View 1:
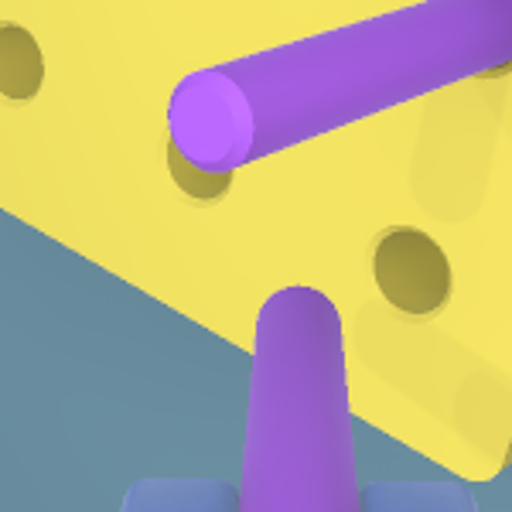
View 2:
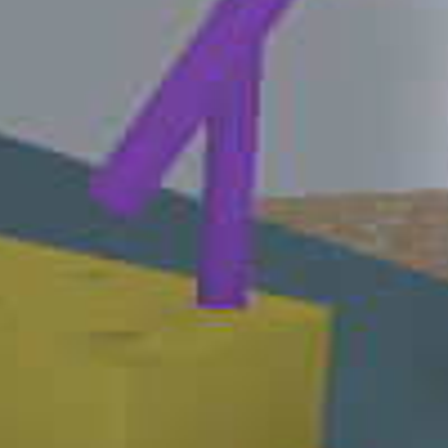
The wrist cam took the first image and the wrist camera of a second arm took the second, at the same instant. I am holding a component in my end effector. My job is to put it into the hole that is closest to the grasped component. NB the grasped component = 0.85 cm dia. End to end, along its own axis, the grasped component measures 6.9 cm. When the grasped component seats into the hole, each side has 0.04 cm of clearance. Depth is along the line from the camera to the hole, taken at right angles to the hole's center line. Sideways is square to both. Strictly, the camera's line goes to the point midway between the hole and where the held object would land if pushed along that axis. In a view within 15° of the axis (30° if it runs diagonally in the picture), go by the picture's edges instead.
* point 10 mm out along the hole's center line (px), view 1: [360, 299]
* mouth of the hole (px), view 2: [113, 331]
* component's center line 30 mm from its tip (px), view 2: [224, 43]
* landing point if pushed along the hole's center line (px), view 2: [101, 330]
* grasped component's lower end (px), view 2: [106, 206]
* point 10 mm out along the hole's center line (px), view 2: [116, 268]
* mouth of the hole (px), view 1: [407, 274]
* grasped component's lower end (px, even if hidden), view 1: [298, 325]
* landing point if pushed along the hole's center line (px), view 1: [392, 274]
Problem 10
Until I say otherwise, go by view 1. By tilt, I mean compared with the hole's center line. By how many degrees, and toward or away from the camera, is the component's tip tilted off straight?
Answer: 31 degrees, away from the camera.
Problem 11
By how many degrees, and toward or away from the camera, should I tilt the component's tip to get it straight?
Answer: 31 degrees, toward the camera.
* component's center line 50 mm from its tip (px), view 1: [299, 488]
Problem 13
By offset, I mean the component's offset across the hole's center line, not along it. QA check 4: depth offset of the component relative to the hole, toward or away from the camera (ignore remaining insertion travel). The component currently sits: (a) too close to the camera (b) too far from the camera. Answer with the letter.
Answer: b
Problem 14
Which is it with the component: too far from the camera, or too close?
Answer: Too far from the camera, 1.6 mm.
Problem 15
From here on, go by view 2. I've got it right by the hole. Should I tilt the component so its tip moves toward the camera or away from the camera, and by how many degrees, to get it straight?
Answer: Tip toward the camera, 6°
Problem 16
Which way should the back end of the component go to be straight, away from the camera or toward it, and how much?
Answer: Away from the camera, 6 degrees.
